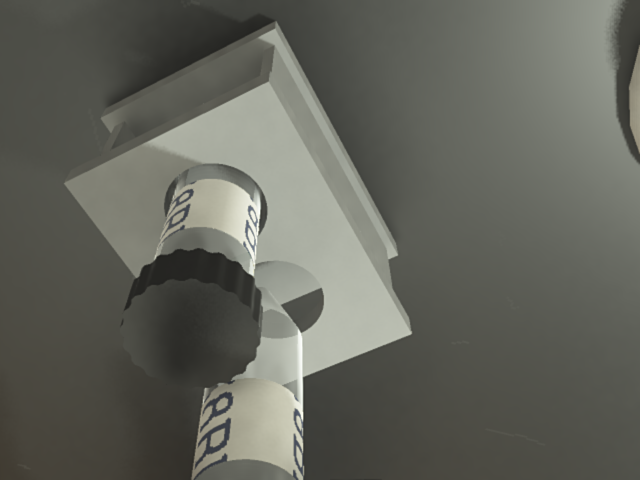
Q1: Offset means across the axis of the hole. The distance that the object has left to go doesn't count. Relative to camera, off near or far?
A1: Near

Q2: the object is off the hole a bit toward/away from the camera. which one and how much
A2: toward, 2 mm

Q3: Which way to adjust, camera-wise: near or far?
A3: Far.

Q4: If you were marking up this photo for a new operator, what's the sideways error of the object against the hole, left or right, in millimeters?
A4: Left, 4 mm
